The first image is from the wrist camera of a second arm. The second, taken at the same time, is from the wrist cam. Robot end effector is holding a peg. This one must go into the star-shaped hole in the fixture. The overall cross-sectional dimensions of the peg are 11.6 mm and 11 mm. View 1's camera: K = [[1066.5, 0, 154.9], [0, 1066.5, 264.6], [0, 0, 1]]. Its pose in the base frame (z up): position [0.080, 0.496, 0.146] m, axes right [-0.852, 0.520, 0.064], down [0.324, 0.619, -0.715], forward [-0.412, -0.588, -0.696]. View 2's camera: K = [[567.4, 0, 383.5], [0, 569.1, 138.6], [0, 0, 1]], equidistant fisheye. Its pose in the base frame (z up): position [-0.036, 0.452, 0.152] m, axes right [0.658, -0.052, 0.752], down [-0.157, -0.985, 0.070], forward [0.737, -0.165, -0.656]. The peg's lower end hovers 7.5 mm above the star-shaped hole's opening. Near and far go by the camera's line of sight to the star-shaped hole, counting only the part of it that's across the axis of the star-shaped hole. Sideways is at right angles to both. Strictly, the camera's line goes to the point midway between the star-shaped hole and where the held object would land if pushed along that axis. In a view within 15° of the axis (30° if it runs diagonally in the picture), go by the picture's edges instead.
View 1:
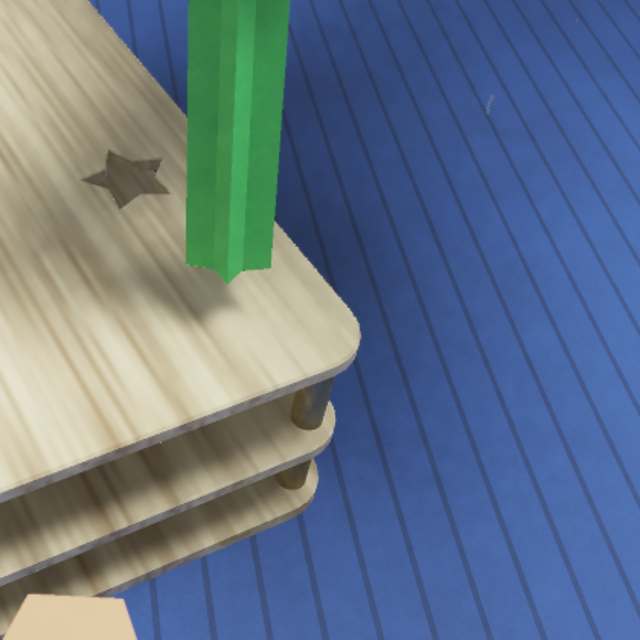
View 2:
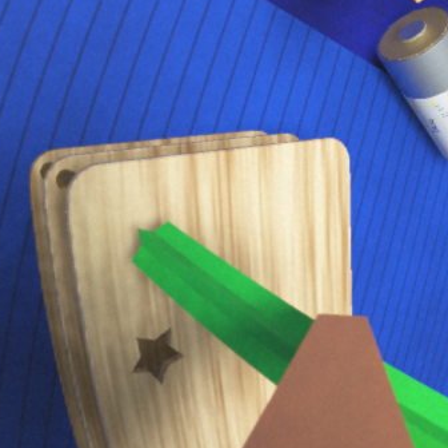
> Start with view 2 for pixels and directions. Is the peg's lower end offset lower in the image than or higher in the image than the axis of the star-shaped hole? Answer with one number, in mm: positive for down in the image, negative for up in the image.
-20.5
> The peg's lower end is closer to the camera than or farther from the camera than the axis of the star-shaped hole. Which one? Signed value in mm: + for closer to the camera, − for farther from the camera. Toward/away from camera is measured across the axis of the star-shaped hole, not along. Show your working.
View 2: leading end at (154, 245), star-shaped hole at (157, 356)
View 1: leading end at (228, 260), star-shaped hole at (128, 177)
Let g be the gap along the axis, d the offset away from view 2's camera, and s the offset downward in view 2
s ≈ -20.5 mm
In view 2 it looks -14.9 mm out along the axis: 0.58 g + 0.81 d + 0.1 s = -14.9
In view 1 it looks 14.4 mm across the axis (right is positive): -0.96 d + 0.28 s = 14.4
Solving: g = 7.1 mm, d = -21.0 mm
Answer: +21.0
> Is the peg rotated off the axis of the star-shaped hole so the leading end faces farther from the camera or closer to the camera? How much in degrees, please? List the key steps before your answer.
Leading end at (154, 245)
50 mm back along its center line: (311, 364)
If it were straight, that would be at (310, 319)
The difference has a component of 25.5 px farther from the camera
At about 4.71 px/mm, that's 25.5 / 4.71 = 5.4 mm
Its back end leans asin(5.4 / 50) = 6° that way, so its leading end points closer to the camera
Answer: Closer, 6°
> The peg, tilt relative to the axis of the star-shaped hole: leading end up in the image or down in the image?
Up
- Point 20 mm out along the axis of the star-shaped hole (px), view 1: (135, 71)
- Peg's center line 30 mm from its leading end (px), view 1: (236, 60)
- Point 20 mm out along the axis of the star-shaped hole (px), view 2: (200, 390)
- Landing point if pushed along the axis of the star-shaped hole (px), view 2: (139, 238)
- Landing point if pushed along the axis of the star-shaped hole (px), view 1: (222, 297)
